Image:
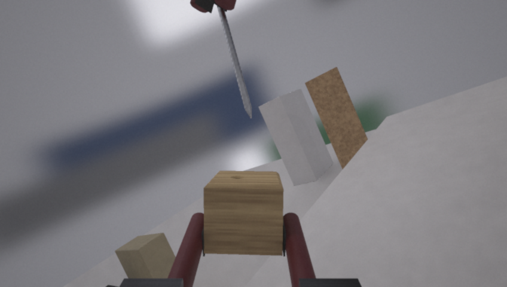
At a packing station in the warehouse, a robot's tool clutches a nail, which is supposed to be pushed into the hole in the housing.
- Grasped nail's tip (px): (251, 118)
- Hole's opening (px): (237, 177)
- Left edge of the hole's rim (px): (232, 177)
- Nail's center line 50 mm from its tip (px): (225, 26)
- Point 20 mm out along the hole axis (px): (237, 131)
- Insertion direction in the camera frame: [-0.01, 1.00, 0.08]
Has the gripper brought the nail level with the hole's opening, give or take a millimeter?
No
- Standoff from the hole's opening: 25.9 mm
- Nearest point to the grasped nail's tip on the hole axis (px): (238, 117)
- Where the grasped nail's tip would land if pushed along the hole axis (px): (250, 175)
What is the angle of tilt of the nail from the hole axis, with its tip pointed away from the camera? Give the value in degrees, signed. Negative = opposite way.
-20
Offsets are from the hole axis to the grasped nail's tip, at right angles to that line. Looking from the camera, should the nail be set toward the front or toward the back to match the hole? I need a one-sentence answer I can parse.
It should be set toward the front.
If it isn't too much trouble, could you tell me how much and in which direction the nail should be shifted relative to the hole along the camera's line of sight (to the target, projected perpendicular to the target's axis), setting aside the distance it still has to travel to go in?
4.6 mm toward the camera
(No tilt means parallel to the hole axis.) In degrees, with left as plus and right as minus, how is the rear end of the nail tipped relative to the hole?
+15°
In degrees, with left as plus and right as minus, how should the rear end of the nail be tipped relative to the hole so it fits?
-15°
